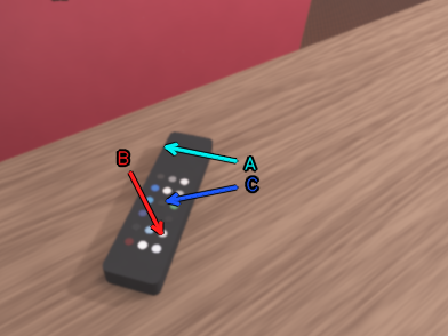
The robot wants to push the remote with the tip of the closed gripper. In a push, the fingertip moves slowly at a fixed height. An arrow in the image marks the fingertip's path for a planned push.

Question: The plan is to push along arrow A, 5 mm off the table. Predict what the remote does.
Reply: It slides, and turns counterclockwise by about 25° (seen from above).
